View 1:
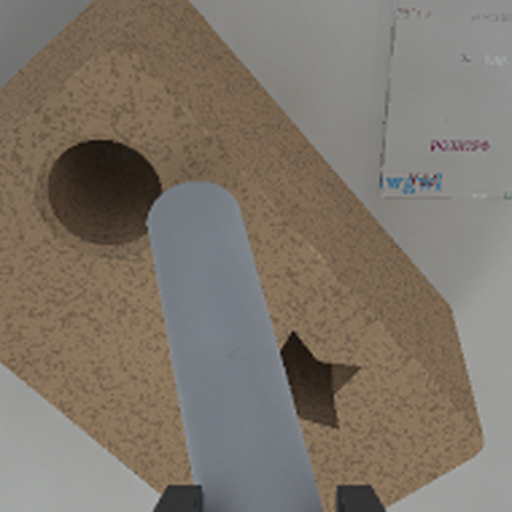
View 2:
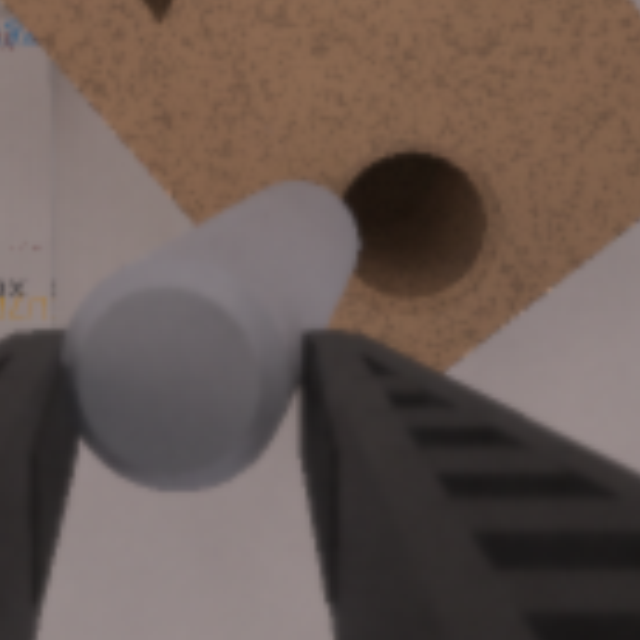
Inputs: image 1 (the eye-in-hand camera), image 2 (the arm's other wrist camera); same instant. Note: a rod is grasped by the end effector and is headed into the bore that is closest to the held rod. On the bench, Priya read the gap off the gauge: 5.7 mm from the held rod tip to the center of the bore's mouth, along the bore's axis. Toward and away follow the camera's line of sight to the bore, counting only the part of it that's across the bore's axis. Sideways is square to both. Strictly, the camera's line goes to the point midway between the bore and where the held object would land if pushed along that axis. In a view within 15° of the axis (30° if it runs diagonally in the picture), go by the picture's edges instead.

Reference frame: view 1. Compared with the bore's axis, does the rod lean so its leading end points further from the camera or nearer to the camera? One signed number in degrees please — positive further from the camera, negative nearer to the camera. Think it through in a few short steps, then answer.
Leading end at (192, 214)
50 mm back along its center line: (244, 438)
If it were straight, that would be at (170, 397)
The difference has a component of 33.9 px further from the camera
At about 6.04 px/mm, that's 33.9 / 6.04 = 5.6 mm
Its rear end leans asin(5.6 / 50) = 6° that way, so its leading end points nearer to the camera
Answer: -6
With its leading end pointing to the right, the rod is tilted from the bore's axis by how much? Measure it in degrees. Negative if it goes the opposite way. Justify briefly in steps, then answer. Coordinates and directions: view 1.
Leading end at (192, 214)
50 mm back along its center line: (244, 438)
If it were straight, that would be at (170, 397)
The difference has a component of 82.9 px to the right
At about 7.61 px/mm, that's 82.9 / 7.61 = 10.9 mm
Its rear end leans asin(10.9 / 50) = 13° that way, so its leading end points to the left
Answer: -13
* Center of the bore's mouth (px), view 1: (104, 199)
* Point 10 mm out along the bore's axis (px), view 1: (96, 227)
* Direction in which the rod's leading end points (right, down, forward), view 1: [-0.18, -0.73, 0.66]
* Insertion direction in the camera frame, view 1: [0.00, -0.63, 0.78]
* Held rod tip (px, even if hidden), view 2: (296, 241)
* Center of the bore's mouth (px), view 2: (412, 229)
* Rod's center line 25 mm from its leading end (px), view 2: (270, 270)
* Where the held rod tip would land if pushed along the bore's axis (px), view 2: (293, 229)
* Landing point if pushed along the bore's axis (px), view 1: (194, 199)
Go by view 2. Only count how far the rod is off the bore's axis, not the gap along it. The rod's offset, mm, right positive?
-14.0 mm
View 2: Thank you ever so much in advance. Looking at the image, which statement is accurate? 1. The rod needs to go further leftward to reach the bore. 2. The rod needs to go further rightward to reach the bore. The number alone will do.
2
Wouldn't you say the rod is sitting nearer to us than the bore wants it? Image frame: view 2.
Yes
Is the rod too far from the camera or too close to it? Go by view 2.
Too close to the camera, by 6.2 mm.
